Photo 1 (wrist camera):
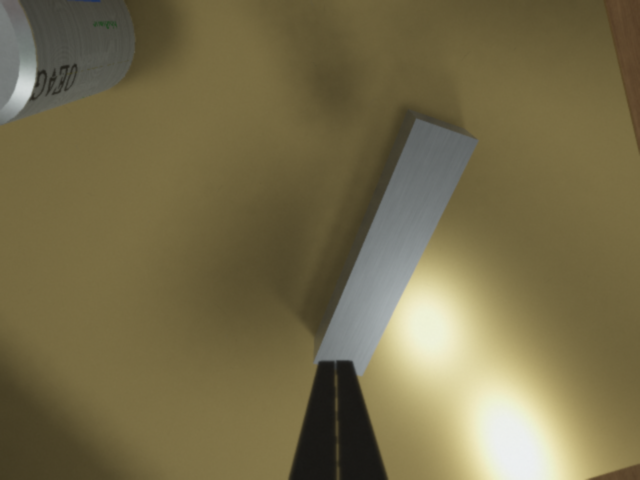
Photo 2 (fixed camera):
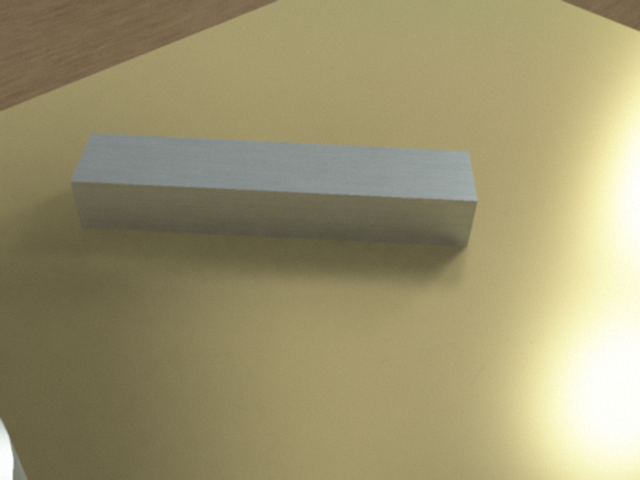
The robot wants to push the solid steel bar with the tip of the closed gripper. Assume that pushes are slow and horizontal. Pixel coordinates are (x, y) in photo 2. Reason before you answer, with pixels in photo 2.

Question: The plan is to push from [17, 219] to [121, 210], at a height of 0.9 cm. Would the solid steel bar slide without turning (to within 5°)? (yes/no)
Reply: Center of mass: [277, 189]
Looking along the push, its line passes 0.1 cm left of the center of mass.
That leaves almost no lever to turn it.
Answer: yes
